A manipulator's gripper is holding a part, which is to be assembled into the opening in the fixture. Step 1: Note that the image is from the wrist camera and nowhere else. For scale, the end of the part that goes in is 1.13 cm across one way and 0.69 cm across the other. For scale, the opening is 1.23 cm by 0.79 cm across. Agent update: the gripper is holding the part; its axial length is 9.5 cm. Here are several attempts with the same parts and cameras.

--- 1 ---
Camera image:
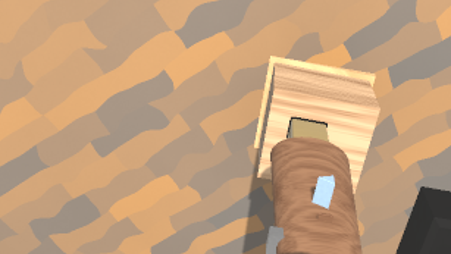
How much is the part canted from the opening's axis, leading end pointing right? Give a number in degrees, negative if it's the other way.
0
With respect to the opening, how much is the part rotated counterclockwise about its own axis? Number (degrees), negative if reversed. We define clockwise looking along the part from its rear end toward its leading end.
0
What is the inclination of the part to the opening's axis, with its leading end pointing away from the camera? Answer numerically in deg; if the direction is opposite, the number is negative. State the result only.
0
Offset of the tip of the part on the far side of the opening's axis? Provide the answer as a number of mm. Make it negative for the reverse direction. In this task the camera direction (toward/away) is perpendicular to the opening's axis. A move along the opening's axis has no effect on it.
0.0
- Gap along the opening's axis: 0.1 mm

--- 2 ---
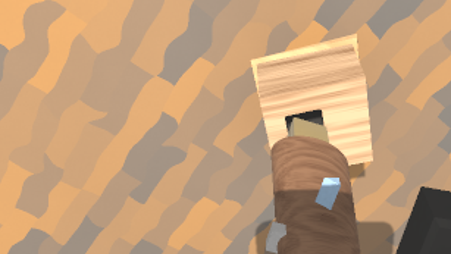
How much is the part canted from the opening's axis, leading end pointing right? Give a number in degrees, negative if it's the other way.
2
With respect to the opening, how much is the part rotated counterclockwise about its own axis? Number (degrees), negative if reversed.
-28
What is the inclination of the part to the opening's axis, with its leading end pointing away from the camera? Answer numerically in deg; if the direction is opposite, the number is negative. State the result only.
7
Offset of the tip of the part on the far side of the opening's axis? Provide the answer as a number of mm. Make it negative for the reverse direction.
-0.2
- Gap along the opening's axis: 5.8 mm

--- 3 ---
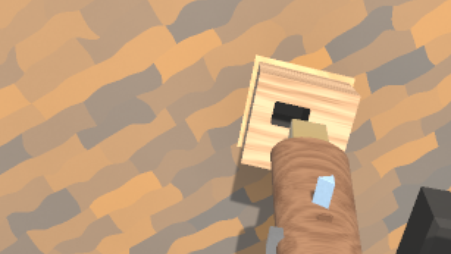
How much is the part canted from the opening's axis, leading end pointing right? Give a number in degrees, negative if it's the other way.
2
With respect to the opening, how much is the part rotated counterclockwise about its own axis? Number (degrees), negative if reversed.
2
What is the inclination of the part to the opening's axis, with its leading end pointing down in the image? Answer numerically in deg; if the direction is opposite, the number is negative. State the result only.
-9
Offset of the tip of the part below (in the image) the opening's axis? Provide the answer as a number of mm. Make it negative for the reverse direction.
2.7
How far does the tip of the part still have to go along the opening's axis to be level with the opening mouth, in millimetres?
Unclear when looking along the axis: roughly 3 to 24 mm. A side view would help.

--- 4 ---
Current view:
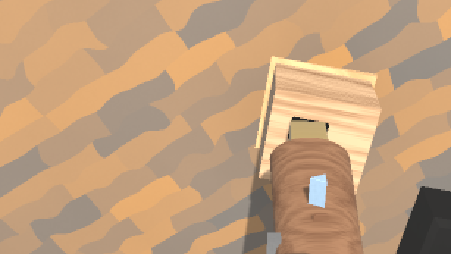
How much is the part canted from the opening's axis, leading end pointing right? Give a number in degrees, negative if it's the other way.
0
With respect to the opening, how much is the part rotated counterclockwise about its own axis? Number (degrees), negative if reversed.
9
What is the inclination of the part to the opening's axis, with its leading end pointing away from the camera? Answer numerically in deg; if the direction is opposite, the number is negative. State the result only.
0
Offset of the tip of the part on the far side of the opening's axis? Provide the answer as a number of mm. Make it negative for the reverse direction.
-0.2
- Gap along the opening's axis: 0.2 mm

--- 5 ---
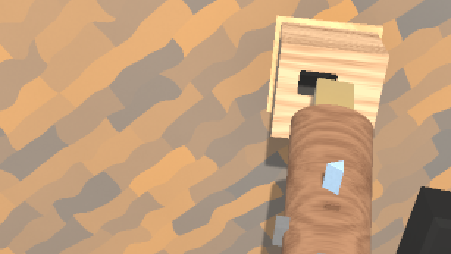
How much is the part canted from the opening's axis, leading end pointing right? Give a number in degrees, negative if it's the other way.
7
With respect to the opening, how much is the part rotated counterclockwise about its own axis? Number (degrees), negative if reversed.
-1
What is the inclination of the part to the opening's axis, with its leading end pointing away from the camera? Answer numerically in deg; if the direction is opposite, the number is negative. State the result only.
-8
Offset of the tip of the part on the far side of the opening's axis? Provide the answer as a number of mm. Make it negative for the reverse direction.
-0.6
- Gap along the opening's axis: 10.5 mm

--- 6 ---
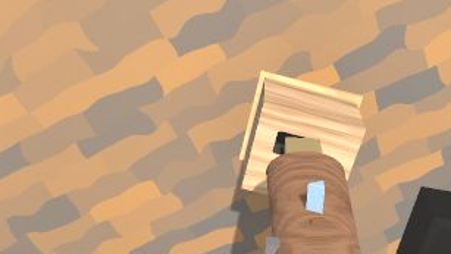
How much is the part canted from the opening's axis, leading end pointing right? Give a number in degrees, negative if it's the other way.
-1
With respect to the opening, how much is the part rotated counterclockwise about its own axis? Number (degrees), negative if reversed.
12
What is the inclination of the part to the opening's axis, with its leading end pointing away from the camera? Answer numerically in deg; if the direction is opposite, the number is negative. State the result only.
2
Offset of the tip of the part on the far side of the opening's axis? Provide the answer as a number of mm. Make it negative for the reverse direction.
0.6
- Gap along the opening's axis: 0.3 mm

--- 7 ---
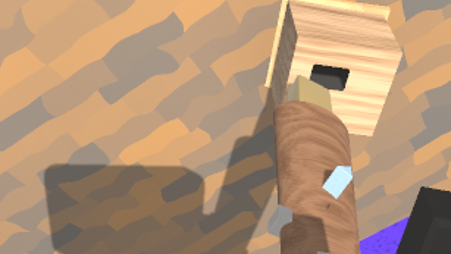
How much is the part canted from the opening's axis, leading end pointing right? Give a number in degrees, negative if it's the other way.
5
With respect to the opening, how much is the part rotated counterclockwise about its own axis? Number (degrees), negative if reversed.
-17
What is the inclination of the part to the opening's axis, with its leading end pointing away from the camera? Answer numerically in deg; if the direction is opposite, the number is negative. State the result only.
4
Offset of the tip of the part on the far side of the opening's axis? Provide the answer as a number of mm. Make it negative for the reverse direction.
-3.6
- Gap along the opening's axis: 9.5 mm

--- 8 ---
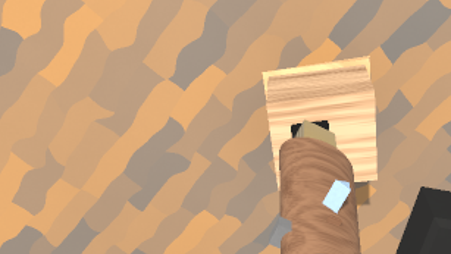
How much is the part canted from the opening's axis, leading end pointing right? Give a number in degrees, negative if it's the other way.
1
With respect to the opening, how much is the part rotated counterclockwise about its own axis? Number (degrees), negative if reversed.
-32
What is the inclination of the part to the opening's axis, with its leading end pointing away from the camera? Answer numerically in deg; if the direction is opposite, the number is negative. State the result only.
1
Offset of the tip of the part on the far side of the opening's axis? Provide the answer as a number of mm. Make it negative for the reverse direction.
0.2
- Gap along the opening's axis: 1.1 mm
